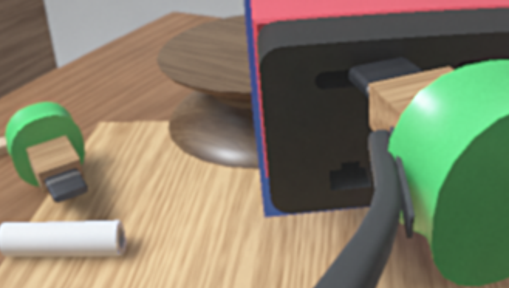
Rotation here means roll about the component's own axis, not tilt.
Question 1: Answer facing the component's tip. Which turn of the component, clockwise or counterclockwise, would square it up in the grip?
Counterclockwise

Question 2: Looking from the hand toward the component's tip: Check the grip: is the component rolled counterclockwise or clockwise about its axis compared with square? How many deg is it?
Counterclockwise, 4°
